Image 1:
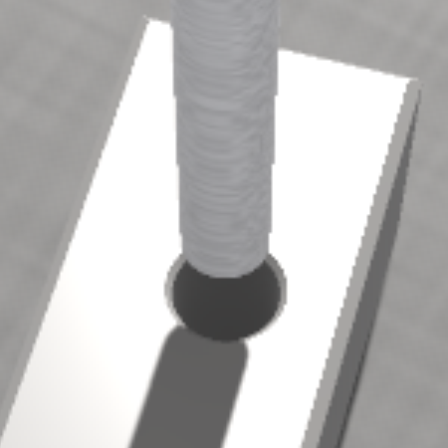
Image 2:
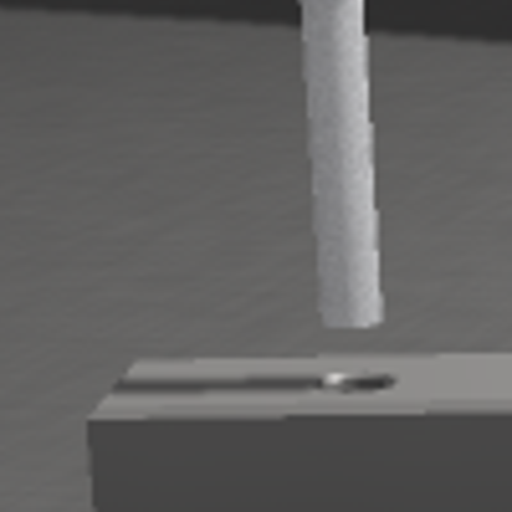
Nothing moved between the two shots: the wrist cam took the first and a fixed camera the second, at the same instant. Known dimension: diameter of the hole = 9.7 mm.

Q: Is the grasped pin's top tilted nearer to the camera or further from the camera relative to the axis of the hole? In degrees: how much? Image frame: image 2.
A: 0.1° further
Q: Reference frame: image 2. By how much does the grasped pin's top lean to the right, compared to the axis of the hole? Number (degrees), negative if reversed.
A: -0.4
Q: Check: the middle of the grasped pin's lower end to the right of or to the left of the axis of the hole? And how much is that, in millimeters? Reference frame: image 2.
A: 0 mm
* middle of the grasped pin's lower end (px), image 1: (225, 238)
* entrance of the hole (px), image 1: (226, 289)
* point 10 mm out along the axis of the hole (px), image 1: (226, 224)
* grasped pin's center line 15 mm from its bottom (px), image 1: (225, 128)
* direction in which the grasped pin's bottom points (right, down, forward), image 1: [0.00, 0.32, 0.95]
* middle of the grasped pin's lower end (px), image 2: (351, 322)
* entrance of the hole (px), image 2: (355, 382)
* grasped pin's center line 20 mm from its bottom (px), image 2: (342, 165)
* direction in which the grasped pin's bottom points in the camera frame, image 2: [0.06, 0.93, 0.37]
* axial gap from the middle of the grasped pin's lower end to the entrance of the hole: 8 mm
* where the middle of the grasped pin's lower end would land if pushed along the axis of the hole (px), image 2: (355, 382)
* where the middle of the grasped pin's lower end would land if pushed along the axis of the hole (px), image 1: (225, 289)
